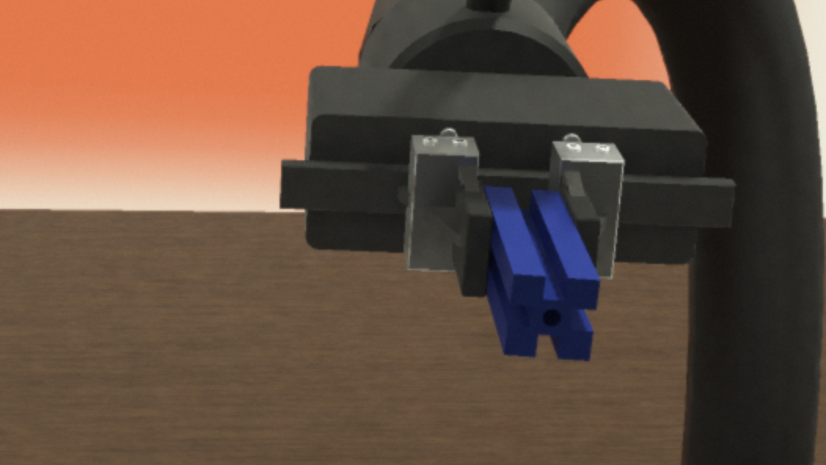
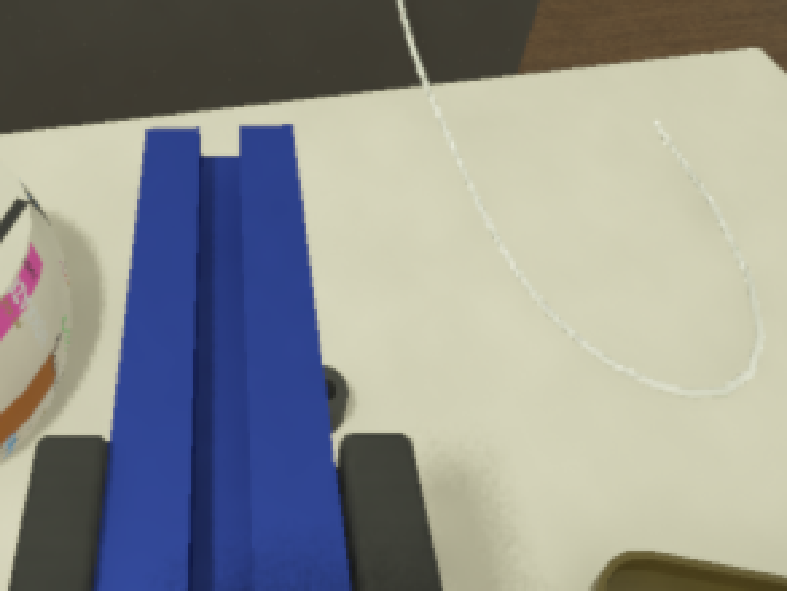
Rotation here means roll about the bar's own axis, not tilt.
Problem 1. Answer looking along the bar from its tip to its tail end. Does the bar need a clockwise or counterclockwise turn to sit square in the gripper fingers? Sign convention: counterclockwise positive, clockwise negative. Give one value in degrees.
2
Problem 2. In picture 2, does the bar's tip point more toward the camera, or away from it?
away
